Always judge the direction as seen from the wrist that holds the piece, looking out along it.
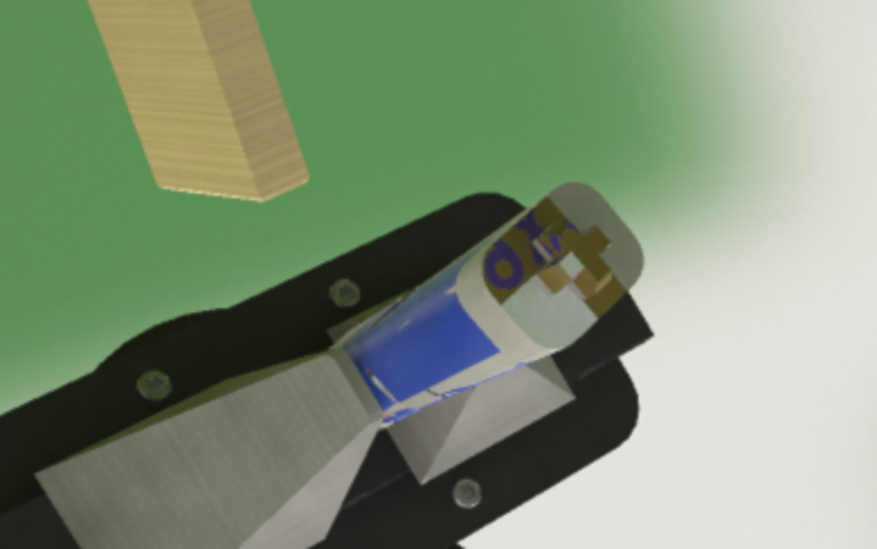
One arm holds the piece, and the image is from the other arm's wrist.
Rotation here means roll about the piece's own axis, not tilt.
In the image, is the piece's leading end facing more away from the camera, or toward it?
Toward
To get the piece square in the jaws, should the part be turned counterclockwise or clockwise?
Counterclockwise
